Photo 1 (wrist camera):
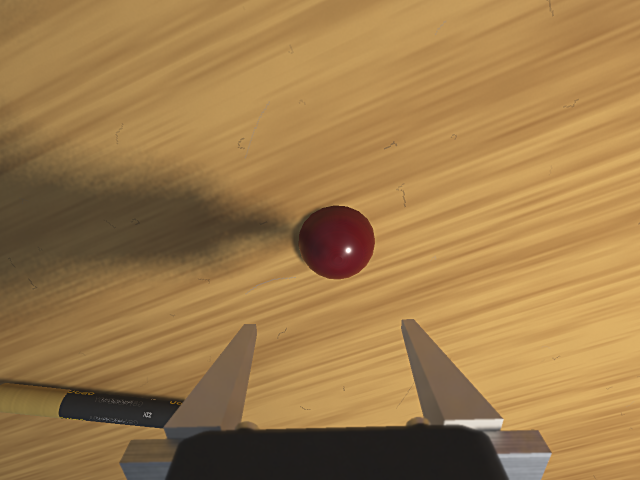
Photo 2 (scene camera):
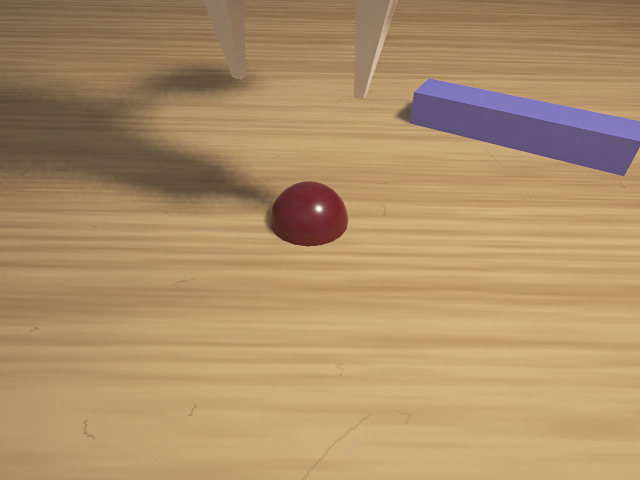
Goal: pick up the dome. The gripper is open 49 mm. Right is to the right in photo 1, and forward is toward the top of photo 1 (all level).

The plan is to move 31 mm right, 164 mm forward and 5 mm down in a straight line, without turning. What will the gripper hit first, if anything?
Nothing
